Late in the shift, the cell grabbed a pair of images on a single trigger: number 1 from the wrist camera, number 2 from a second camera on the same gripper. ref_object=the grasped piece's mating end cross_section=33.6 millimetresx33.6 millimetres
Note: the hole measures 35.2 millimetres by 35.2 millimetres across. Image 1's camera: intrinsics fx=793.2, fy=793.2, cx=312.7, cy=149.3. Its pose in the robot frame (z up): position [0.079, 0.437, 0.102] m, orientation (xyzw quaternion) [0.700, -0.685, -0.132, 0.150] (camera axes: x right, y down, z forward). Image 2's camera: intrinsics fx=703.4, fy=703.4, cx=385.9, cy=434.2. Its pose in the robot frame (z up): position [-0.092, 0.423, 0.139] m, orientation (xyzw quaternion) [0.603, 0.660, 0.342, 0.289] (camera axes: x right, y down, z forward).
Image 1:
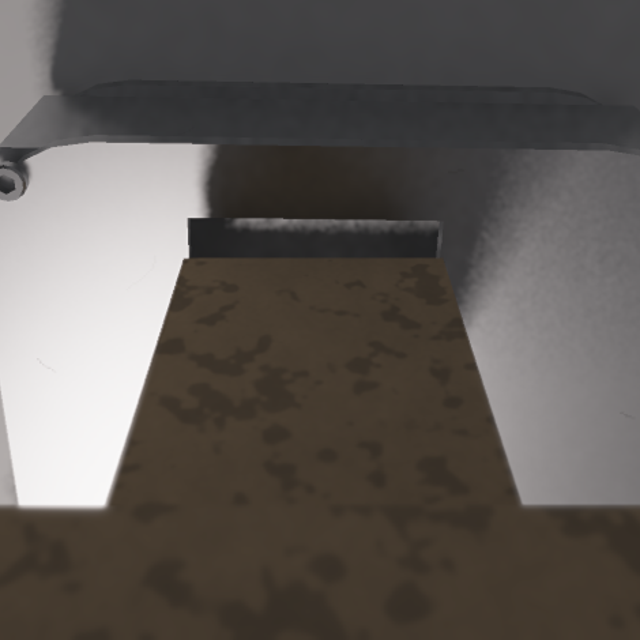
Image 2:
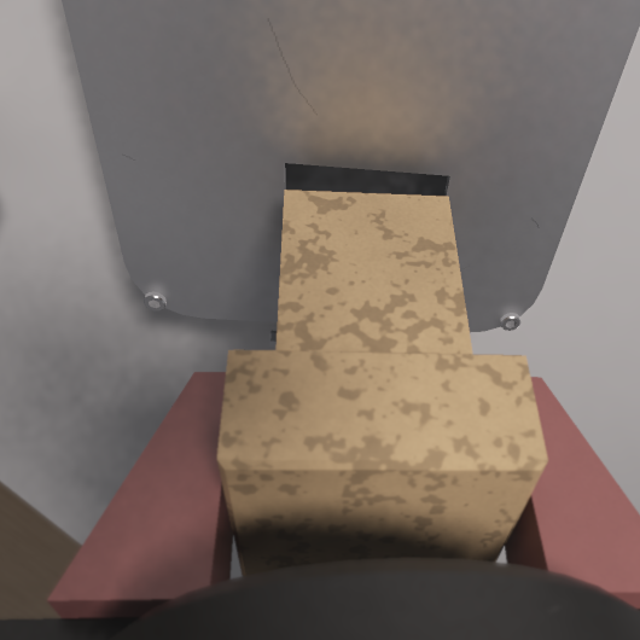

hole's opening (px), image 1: (312, 326)
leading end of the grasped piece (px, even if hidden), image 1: (313, 361)
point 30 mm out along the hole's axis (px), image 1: (318, 487)
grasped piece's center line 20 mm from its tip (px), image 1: (313, 465)
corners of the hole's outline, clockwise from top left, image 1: (187, 217), (443, 221), (423, 422), (195, 420)
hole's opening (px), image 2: (361, 237)
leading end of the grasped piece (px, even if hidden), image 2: (362, 252)
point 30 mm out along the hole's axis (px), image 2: (363, 330)
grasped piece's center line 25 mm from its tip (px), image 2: (366, 336)
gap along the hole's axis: 7 mm
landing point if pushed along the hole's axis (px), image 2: (362, 234)
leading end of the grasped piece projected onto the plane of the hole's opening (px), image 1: (312, 332)

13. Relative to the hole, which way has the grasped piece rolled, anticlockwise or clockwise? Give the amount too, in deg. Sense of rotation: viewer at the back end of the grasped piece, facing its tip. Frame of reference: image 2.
anticlockwise, 1 deg

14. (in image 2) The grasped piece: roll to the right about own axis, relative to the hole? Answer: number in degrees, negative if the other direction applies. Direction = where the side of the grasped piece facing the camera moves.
-1

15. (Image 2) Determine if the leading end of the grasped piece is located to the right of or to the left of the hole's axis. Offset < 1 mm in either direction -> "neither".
neither

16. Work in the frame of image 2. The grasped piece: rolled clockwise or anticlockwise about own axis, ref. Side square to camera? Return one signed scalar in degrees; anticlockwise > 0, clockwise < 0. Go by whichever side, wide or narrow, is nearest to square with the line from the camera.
-5

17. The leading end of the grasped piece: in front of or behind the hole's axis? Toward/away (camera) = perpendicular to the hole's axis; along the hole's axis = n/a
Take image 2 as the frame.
in front

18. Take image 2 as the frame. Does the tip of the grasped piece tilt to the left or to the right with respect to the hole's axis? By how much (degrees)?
left, 1 deg

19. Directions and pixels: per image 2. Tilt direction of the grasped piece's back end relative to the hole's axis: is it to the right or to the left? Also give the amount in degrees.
right, 1 deg

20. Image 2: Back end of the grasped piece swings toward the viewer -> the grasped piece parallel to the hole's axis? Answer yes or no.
yes

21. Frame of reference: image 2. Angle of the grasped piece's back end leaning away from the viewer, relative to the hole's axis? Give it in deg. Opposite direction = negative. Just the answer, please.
3
